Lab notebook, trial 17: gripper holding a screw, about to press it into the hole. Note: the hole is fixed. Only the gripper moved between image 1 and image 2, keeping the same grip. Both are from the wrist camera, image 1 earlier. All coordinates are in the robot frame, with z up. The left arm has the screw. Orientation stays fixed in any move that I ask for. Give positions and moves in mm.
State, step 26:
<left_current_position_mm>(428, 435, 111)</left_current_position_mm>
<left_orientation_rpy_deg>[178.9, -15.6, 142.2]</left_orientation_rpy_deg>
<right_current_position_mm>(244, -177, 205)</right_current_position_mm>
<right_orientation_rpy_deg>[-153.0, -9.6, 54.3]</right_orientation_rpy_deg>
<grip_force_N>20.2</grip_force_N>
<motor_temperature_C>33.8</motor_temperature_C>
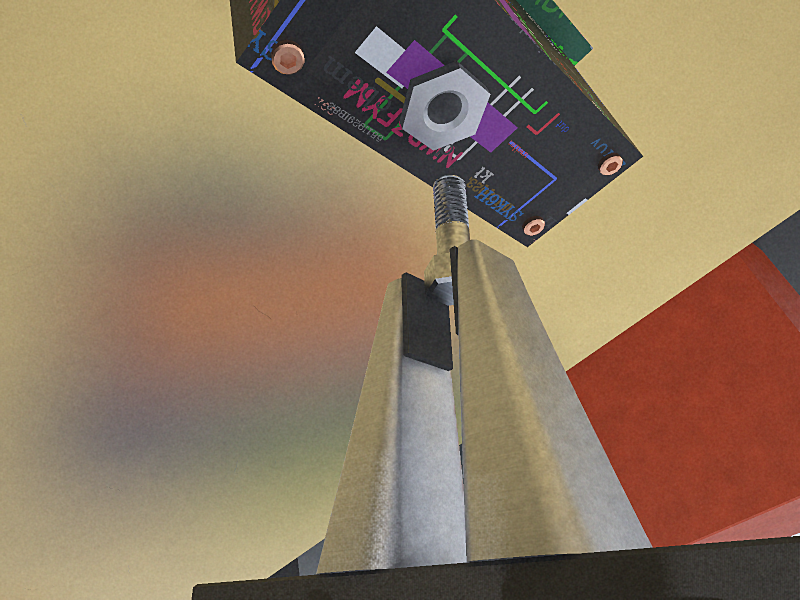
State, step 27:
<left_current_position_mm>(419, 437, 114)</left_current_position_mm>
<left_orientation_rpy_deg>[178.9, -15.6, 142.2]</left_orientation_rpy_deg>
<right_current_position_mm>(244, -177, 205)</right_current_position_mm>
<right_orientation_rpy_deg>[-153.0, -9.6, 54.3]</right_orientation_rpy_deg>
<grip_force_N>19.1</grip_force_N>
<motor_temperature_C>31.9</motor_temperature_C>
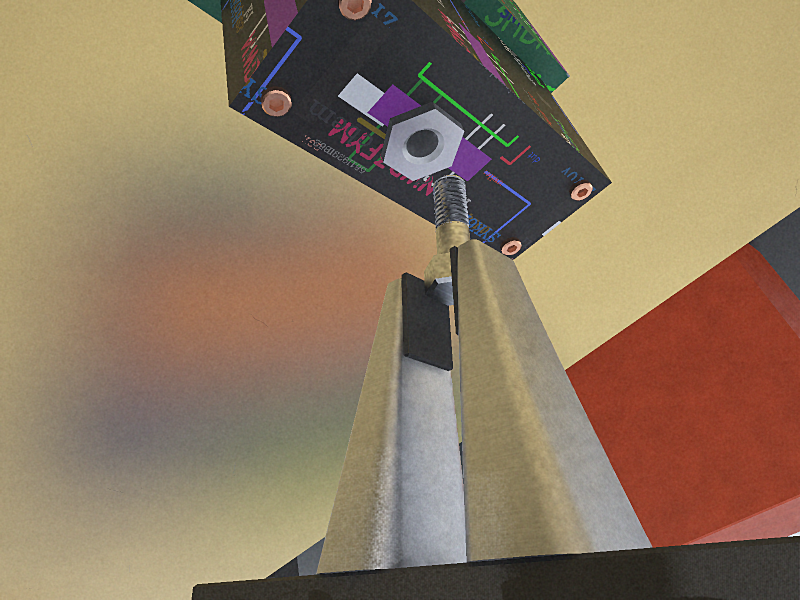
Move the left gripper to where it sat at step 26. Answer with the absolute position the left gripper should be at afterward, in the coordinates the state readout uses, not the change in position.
(428, 435, 111)
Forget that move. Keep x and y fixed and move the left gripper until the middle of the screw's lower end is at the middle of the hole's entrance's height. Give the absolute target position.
(419, 437, 105)
